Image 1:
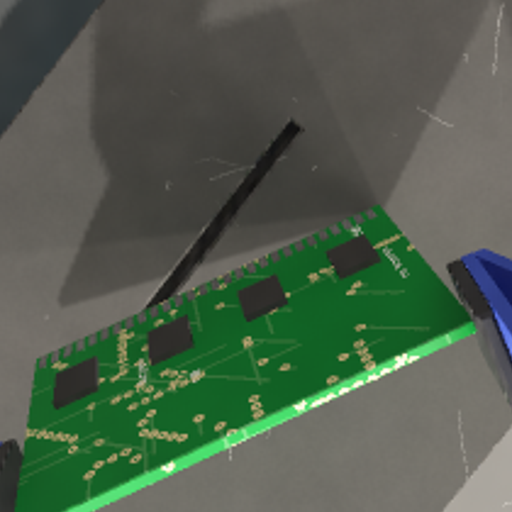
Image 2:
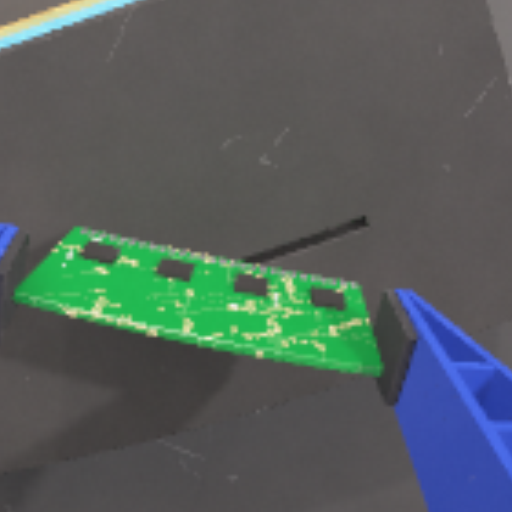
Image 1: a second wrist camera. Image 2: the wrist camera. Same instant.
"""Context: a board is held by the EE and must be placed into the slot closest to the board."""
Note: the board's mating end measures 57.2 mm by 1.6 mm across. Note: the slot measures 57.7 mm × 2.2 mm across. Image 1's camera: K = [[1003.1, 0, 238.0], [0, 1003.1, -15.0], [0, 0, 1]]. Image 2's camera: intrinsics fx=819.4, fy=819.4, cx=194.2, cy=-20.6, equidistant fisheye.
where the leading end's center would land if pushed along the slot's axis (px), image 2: (215, 254)
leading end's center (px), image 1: (212, 284)

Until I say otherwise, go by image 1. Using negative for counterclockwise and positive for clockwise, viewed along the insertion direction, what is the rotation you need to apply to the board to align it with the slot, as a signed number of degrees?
-30°

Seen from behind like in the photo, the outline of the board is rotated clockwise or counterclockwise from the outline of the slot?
clockwise
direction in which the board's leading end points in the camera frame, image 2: [0.10, 0.04, 0.99]
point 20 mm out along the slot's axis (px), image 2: (234, 313)
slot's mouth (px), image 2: (231, 269)

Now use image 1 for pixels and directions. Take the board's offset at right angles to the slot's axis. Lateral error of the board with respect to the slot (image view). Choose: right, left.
Right

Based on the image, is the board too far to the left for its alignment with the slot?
No
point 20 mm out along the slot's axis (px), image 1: (175, 320)
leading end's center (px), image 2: (215, 260)
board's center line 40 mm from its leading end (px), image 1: (248, 425)
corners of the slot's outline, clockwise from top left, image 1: (289, 122), (300, 130), (81, 412), (70, 404)

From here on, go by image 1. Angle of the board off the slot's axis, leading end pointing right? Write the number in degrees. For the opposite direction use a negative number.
-8
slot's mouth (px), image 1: (184, 269)
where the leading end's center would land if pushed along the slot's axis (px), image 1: (212, 276)

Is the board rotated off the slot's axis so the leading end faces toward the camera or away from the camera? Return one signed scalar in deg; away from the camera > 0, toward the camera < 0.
-1
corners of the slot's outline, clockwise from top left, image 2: (98, 304), (363, 218), (366, 227), (102, 313)
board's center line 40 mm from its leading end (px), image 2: (195, 337)
